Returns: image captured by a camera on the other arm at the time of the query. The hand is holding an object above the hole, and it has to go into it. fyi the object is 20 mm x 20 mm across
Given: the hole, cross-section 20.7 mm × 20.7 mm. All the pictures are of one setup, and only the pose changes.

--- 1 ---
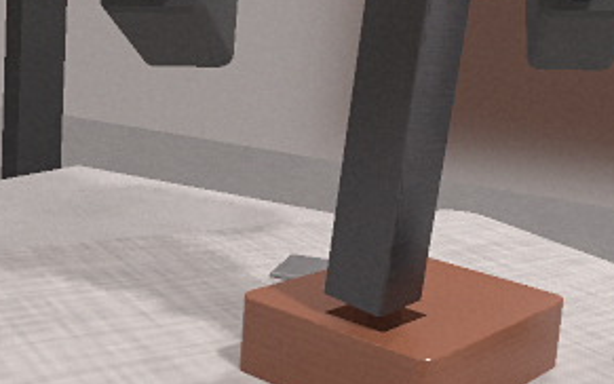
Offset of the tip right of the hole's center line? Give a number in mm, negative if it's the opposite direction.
-1.4

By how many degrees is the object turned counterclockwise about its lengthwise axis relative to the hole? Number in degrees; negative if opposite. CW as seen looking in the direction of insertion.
1

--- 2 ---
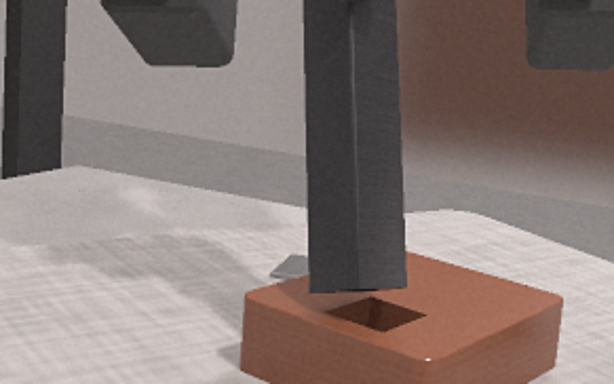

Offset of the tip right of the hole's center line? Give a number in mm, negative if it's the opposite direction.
-5.5

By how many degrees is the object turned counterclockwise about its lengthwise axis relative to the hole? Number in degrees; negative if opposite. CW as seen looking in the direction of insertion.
-6

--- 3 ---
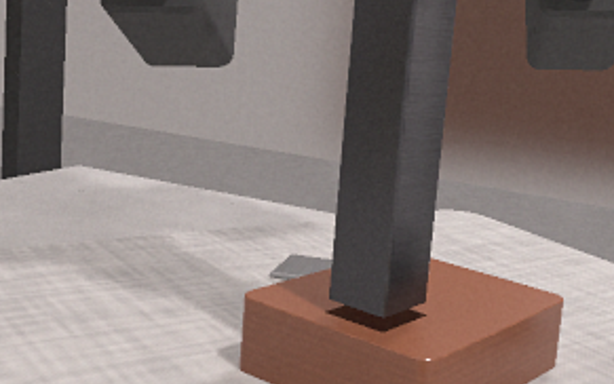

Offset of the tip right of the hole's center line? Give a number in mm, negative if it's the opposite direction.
0.0

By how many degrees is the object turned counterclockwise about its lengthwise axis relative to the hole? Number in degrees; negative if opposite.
0

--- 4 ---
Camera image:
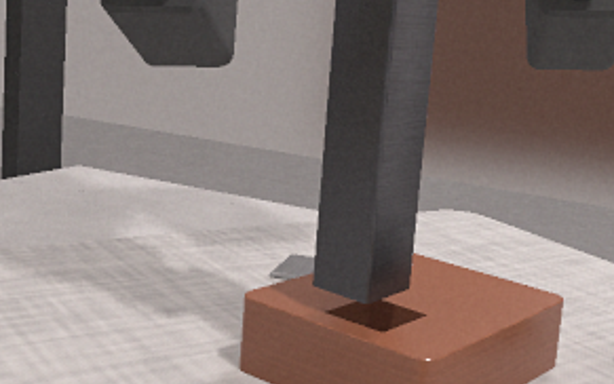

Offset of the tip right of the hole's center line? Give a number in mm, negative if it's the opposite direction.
-4.8

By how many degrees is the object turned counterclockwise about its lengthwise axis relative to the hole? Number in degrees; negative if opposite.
0

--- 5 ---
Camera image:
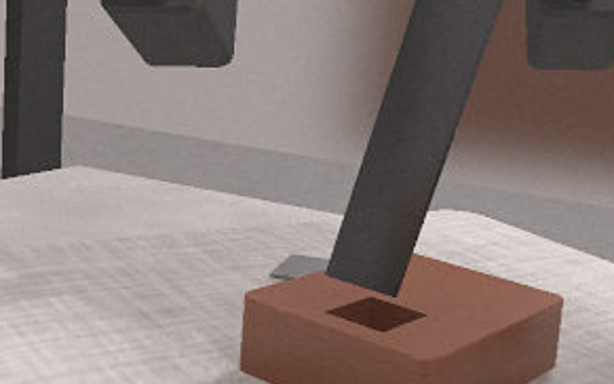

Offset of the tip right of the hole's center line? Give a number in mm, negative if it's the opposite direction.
-4.2

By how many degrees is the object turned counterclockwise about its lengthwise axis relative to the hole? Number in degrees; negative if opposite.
34

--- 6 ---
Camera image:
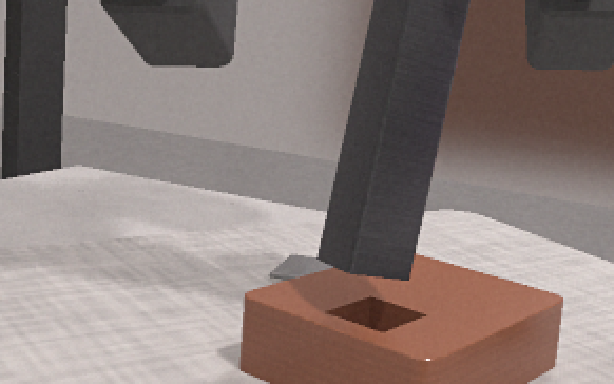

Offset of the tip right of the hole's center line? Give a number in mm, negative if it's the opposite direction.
-4.9

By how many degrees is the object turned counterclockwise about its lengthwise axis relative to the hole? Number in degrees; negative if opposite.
-23

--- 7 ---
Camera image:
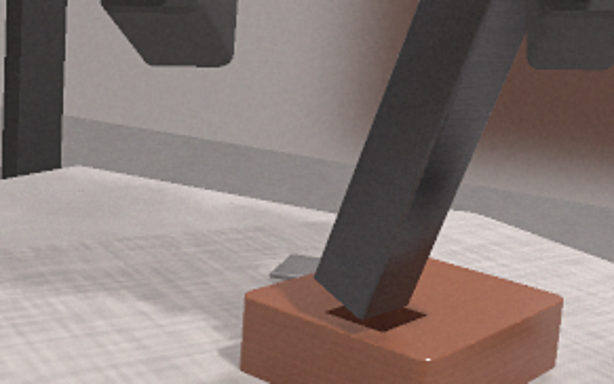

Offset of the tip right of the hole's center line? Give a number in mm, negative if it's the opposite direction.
-4.6

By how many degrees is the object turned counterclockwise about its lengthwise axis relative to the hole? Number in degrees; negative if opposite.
-3

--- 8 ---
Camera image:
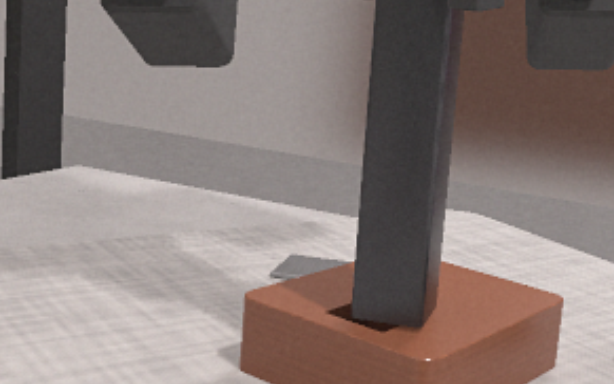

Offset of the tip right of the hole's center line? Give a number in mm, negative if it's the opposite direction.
4.9

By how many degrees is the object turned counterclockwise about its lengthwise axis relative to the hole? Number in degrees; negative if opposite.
23
